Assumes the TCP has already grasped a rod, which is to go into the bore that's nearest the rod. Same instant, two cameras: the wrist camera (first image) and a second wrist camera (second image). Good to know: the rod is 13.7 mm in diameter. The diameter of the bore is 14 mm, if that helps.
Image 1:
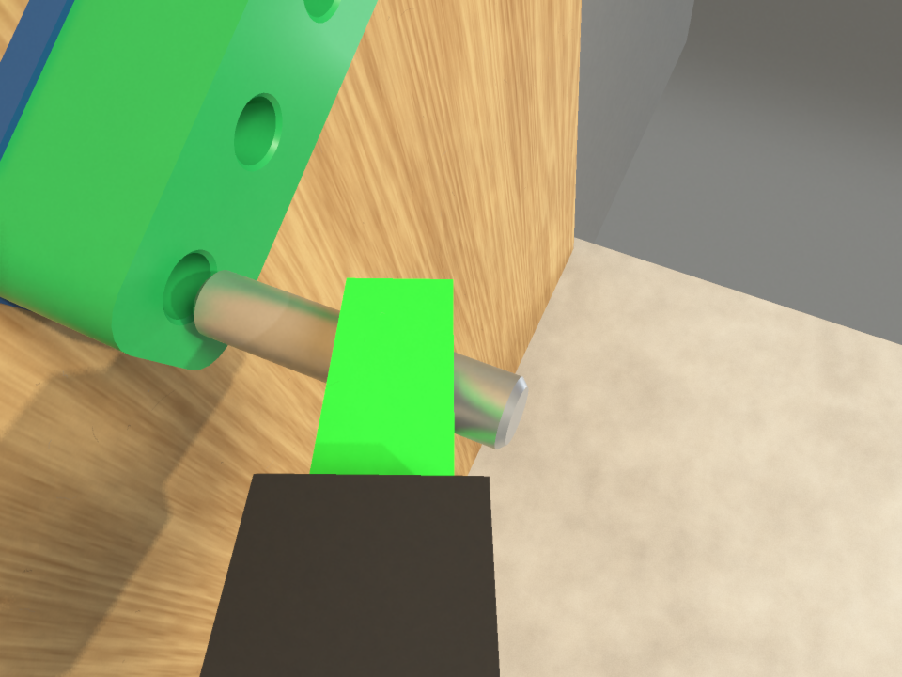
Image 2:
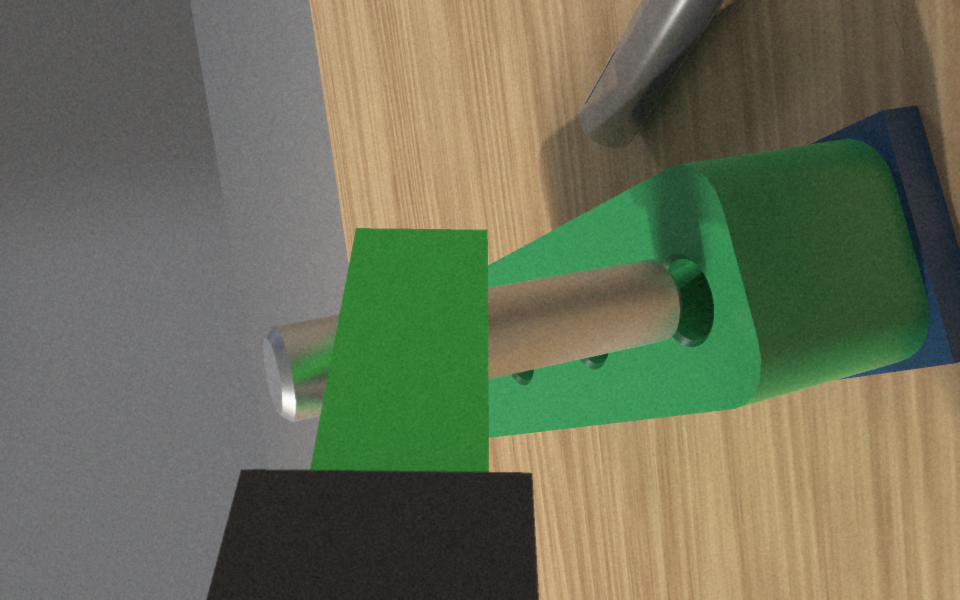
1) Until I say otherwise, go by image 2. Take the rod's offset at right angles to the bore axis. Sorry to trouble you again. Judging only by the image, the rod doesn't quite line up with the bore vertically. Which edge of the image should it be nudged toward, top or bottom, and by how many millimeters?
Bottom, 1 mm
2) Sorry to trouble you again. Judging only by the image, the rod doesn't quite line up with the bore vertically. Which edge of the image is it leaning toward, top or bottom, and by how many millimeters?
Top, 1 mm
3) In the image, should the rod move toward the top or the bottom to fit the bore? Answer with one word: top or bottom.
bottom
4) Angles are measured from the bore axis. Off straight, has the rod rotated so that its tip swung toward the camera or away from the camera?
Toward the camera
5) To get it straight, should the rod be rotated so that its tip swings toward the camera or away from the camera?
Away from the camera
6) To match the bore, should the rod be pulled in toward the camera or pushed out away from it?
Pushed out
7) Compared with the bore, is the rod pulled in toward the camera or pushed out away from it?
Pulled in
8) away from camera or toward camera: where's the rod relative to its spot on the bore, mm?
toward camera, 1 mm
